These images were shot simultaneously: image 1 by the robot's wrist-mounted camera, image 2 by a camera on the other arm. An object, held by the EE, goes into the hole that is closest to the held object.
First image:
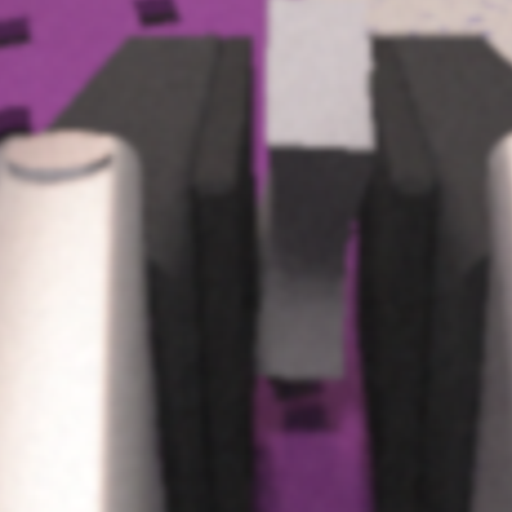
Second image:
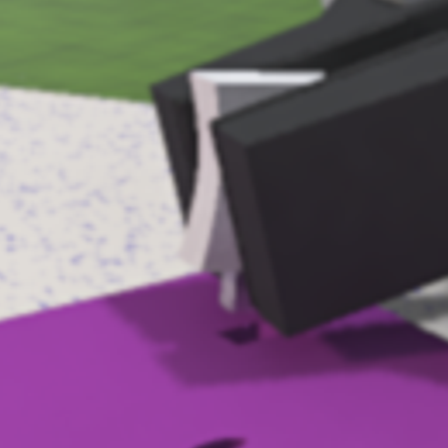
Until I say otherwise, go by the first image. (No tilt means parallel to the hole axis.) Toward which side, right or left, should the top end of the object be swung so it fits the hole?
left

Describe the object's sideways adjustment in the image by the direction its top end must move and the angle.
Left, 4°

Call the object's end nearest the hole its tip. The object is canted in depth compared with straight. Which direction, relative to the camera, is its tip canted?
Away from the camera

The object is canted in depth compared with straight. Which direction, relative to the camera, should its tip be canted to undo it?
Toward the camera

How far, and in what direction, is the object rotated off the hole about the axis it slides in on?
15 degrees clockwise

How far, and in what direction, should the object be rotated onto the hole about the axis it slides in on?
15 degrees counterclockwise
